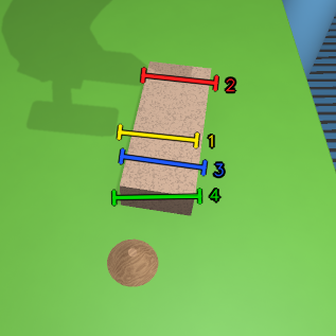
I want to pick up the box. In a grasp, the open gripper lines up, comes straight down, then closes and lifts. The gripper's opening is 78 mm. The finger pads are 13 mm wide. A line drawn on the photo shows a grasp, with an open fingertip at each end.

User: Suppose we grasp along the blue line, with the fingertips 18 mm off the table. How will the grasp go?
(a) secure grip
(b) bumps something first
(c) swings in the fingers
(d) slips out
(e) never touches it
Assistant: a
